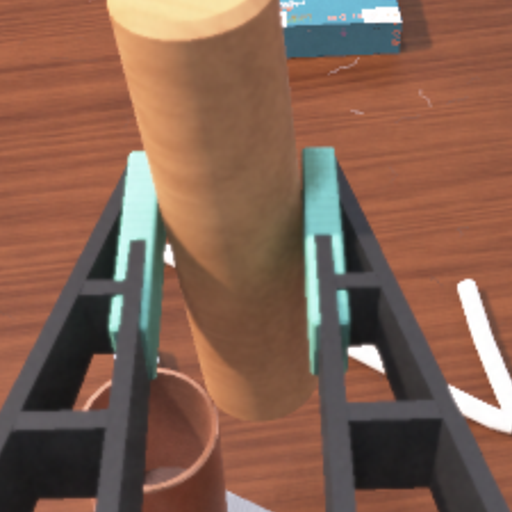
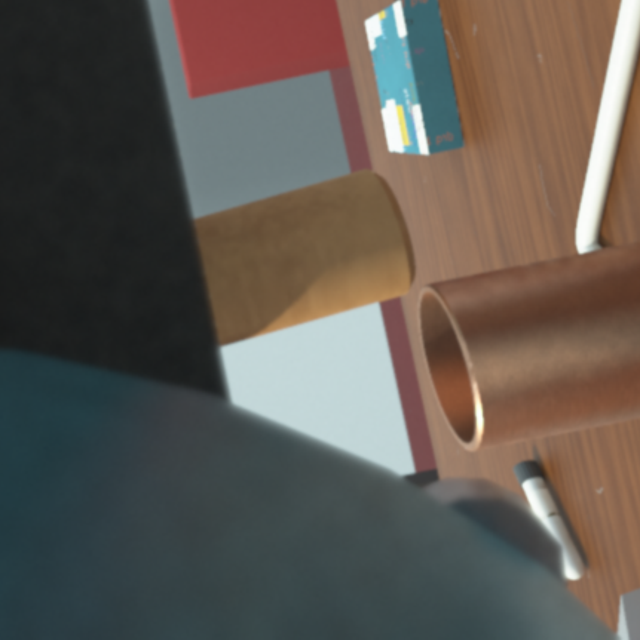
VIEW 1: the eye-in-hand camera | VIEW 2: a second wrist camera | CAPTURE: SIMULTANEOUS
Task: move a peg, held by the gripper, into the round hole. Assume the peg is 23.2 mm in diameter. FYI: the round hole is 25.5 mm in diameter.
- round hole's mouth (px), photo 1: (146, 426)
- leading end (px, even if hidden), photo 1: (263, 375)
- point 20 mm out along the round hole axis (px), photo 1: (134, 366)
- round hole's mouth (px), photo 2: (445, 366)
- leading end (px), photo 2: (393, 228)
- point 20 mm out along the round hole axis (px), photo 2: (328, 389)
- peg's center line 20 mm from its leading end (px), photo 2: (285, 260)
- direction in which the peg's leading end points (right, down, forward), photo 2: [0.96, -0.28, -0.02]
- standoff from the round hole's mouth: 2.1 mm
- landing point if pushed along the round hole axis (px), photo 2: (405, 226)
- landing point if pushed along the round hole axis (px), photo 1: (263, 381)
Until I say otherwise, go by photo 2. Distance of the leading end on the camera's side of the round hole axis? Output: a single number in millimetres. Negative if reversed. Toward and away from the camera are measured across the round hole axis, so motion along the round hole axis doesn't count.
-3.1
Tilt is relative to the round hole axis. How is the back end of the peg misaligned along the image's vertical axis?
Tilted down
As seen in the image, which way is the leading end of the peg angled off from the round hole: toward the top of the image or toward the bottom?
top
